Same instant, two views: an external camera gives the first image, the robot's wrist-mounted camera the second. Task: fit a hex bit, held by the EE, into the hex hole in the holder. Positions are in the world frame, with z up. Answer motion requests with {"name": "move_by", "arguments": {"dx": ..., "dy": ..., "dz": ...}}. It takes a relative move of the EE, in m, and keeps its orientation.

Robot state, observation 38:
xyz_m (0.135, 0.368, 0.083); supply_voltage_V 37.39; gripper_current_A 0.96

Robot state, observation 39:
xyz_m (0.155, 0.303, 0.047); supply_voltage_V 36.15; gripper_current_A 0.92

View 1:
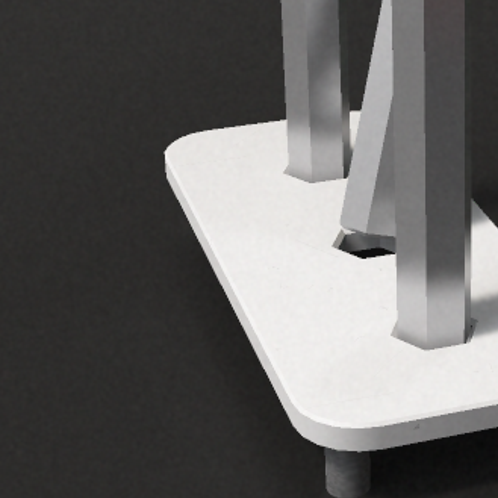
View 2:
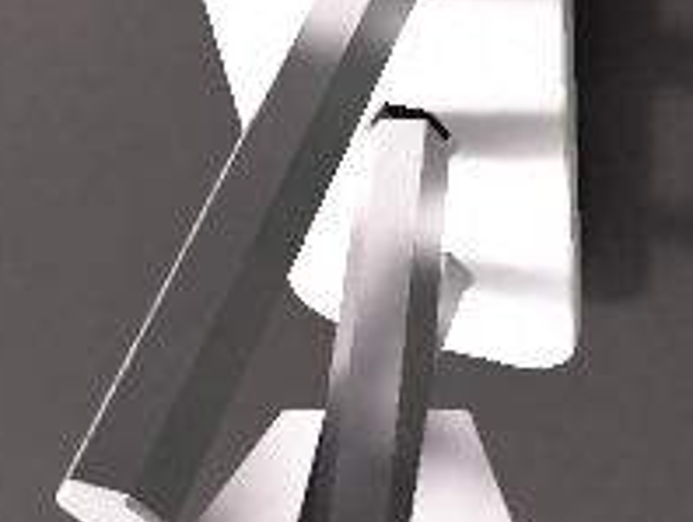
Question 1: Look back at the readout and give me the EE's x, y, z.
(0.155, 0.303, 0.047)
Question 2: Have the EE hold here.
{"name": "move_by", "arguments": {"dx": 0.000, "dy": 0.000, "dz": 0.000}}
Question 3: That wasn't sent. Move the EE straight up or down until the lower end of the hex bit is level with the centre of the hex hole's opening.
{"name": "move_by", "arguments": {"dx": 0.000, "dy": 0.000, "dz": -0.001}}
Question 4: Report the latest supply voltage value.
36.15 V
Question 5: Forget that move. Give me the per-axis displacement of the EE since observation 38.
(0.020, -0.065, -0.036)
